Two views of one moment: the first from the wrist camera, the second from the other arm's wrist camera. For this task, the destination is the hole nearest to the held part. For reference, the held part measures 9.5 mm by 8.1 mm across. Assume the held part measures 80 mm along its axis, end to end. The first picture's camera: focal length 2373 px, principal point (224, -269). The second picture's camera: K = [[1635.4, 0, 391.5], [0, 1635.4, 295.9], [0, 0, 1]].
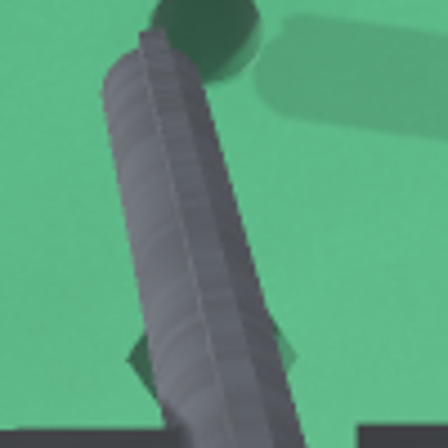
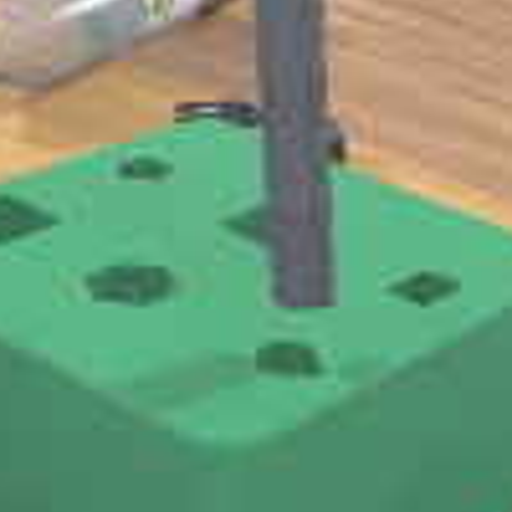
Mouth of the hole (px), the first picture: (206, 32)
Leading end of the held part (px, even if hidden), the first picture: (151, 88)
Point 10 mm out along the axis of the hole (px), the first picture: (206, 84)
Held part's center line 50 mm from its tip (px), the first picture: (236, 447)
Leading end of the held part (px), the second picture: (301, 296)
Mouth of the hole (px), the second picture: (286, 357)
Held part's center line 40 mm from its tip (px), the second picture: (286, 22)
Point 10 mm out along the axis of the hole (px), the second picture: (289, 291)
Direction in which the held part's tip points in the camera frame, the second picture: [0.02, 0.85, 0.53]
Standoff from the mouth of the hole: 0.70 cm
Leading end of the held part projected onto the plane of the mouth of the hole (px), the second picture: (299, 342)
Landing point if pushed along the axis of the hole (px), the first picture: (153, 52)

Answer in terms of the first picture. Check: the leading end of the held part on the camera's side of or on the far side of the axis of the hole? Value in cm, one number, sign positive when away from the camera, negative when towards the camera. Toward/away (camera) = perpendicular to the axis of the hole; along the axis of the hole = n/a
0.19

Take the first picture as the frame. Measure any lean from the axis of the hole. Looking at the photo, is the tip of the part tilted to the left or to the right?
To the left.

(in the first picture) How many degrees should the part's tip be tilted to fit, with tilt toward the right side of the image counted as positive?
7°

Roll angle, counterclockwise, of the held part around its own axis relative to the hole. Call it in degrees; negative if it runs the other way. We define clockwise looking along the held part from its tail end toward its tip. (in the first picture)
0

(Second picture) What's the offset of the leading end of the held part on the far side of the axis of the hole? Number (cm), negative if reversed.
0.45

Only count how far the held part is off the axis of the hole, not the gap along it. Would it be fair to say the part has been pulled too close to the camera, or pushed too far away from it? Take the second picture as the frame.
pushed
